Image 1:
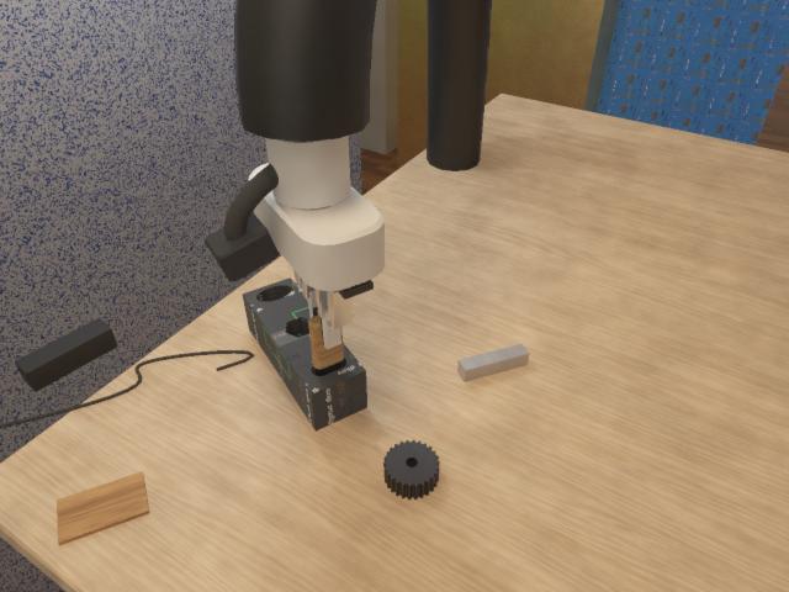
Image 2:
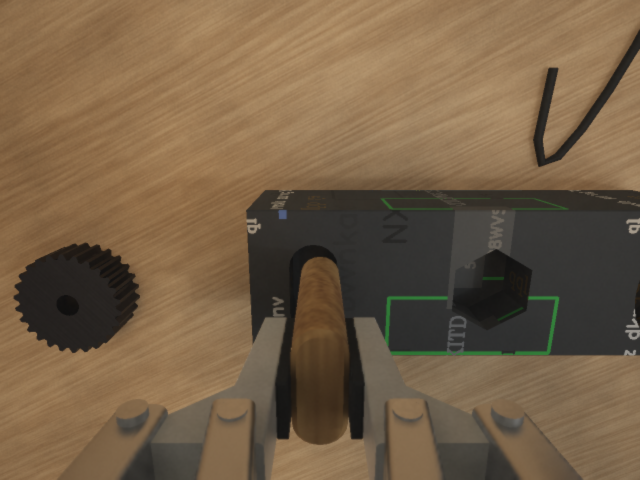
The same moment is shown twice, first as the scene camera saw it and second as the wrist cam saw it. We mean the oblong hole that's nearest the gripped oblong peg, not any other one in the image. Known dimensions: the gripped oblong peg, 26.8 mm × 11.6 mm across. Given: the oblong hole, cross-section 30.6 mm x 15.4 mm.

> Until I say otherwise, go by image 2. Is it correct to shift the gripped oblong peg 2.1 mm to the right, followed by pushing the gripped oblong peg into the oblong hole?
Not yet. That move goes the wrong way. Shift the gripped oblong peg 2.1 mm to the left. Then slide it straight in.
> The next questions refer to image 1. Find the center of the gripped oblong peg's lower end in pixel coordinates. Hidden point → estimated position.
[328, 361]
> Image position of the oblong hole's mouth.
[329, 366]
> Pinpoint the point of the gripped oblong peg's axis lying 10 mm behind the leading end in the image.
[327, 352]
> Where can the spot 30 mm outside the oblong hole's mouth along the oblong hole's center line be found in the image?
[326, 338]
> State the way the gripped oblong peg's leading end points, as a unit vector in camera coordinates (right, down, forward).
[0.00, 0.79, 0.62]
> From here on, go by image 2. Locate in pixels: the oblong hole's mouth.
[313, 290]
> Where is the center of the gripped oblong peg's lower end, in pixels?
[320, 296]
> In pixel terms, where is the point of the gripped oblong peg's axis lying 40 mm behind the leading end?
[319, 369]
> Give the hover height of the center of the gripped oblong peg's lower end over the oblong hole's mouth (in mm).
2.8 mm
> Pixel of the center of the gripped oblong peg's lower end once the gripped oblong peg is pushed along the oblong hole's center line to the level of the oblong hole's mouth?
[320, 293]
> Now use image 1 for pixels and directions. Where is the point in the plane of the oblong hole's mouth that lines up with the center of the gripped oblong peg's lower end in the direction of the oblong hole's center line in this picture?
[328, 364]
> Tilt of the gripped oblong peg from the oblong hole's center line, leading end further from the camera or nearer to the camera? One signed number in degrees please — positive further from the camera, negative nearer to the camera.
0
